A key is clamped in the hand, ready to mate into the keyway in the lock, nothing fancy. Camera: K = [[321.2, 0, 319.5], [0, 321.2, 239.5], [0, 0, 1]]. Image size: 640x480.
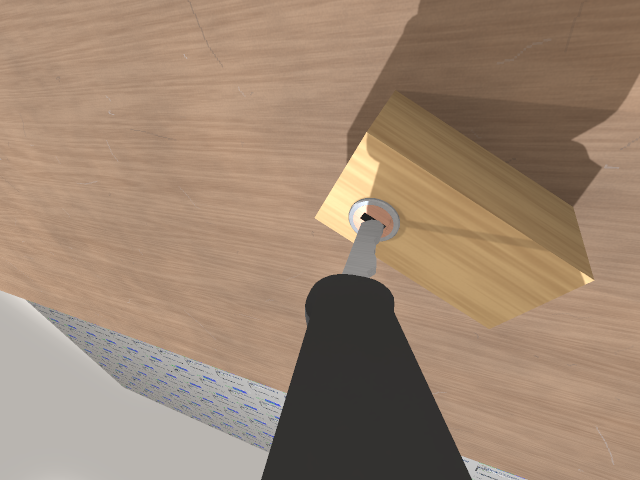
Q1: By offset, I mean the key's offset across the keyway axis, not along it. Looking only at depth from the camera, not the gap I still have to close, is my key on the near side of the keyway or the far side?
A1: It's on the near side.

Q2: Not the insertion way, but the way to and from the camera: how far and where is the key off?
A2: 2 mm too close to the camera

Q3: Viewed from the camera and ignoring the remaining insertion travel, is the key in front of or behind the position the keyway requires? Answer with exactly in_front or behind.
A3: in_front

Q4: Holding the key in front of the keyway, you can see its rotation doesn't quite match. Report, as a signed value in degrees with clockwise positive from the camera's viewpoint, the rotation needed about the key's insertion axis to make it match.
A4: +28 degrees

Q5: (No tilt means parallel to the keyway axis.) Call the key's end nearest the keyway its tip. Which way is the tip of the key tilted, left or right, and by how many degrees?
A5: Left, 3 degrees

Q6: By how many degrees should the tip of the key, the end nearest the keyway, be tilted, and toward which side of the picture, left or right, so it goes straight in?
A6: 3° to the right

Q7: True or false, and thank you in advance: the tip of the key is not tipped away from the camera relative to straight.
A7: False

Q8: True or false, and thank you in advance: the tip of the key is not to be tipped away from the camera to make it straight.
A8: True

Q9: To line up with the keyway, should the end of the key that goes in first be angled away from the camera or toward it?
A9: toward

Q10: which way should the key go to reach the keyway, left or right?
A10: left

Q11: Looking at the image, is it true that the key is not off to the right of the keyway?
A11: No
